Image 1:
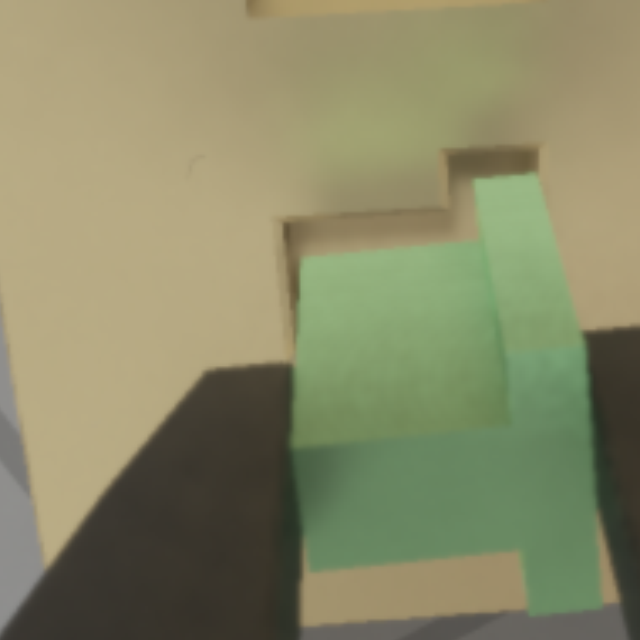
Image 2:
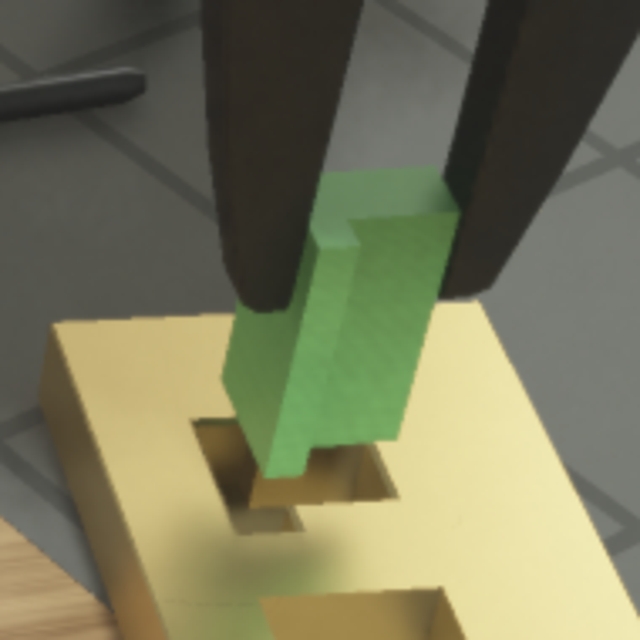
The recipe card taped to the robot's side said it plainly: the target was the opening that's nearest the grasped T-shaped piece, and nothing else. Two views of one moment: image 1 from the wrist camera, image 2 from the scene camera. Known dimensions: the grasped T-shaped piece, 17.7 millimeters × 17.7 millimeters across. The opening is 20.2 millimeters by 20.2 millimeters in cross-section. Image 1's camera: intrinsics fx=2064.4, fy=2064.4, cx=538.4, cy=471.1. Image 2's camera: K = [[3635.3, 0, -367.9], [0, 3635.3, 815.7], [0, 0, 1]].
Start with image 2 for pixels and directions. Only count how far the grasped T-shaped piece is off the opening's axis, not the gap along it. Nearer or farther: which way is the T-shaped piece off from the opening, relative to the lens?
Nearer
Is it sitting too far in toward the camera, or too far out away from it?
Too far in toward the camera
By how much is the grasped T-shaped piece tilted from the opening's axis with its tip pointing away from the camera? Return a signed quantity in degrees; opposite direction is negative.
2
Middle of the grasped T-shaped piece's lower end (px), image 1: (427, 299)
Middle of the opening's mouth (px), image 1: (416, 282)
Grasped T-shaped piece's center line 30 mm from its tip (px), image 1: (445, 474)
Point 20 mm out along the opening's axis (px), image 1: (425, 389)
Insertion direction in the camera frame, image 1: [-0.09, -0.46, 0.88]
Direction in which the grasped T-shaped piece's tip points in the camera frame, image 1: [-0.09, -0.43, 0.90]
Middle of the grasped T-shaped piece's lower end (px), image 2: (314, 422)
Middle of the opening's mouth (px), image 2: (299, 471)
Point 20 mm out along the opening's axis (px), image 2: (330, 337)
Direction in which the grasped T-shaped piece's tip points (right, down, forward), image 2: [-0.05, 0.69, 0.73]
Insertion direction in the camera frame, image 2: [-0.05, 0.71, 0.71]
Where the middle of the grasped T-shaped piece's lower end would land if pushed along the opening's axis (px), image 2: (299, 485)
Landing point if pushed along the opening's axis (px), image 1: (422, 252)
